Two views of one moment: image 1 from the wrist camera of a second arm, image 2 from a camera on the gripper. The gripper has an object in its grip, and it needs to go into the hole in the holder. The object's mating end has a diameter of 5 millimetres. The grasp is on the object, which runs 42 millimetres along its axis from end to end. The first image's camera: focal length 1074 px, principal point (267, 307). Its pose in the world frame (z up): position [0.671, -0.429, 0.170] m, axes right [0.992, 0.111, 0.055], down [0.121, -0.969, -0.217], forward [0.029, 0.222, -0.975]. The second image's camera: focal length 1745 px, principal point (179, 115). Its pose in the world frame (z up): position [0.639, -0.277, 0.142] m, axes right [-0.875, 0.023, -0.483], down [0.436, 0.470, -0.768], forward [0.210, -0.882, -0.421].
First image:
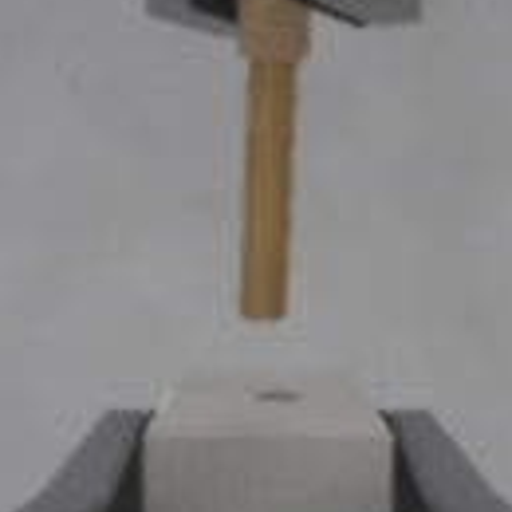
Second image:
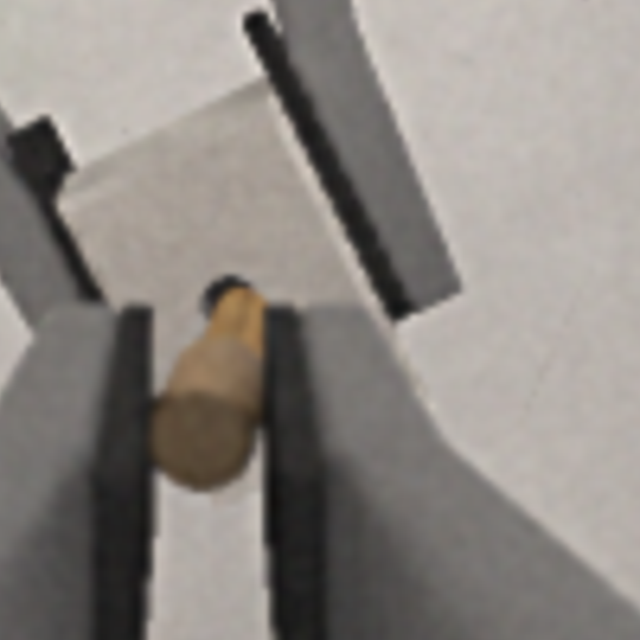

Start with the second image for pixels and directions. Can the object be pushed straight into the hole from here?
Not yet. Swing the object's back end 5° to the right and 5° further from the camera, pivoting on its tip. Shift the object 1.3 mm to the left and 1.1 mm further from the camera. Then push it straight in.
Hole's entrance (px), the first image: (277, 396)
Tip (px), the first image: (262, 317)
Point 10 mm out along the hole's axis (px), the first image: (277, 301)
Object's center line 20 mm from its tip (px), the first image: (270, 123)
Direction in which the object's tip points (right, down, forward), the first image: [-0.04, 0.98, 0.20]
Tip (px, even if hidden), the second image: (244, 315)
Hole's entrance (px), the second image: (229, 303)
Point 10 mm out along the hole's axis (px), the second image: (230, 333)
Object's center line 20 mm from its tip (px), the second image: (226, 364)
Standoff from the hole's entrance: 8.4 mm
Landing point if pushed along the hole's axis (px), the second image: (242, 290)
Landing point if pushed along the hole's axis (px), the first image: (262, 396)
